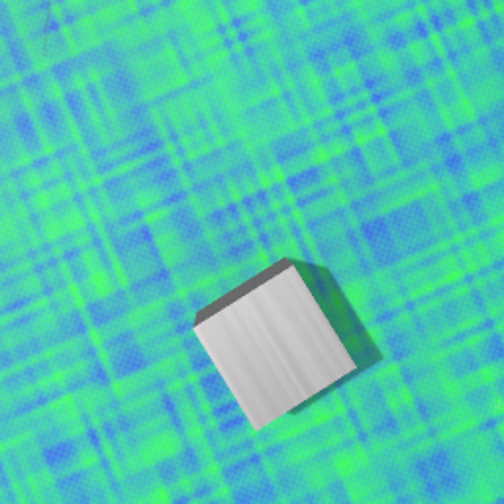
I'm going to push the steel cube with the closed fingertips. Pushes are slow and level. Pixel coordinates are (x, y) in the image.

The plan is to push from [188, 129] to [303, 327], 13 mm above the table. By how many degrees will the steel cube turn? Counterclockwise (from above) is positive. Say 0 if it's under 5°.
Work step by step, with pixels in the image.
In the image, it goes mostly down.
The center of mass is at [271, 337].
The push's line passes right of the center of mass.
Pushing down, right of the center of mass, turns it clockwise.
Answer: -54
